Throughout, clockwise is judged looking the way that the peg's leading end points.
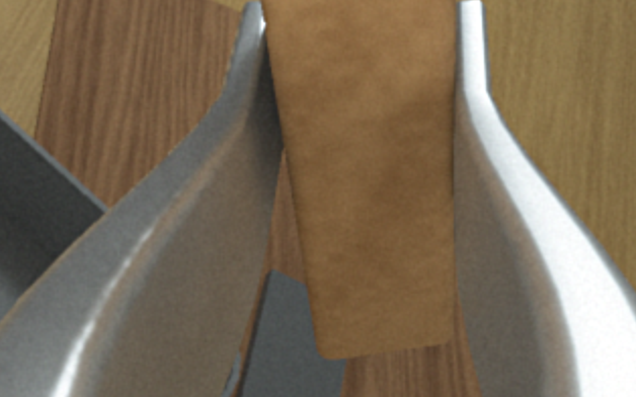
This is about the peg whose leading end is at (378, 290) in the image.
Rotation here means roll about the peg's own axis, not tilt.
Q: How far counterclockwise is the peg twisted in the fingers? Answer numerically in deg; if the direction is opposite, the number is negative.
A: 9
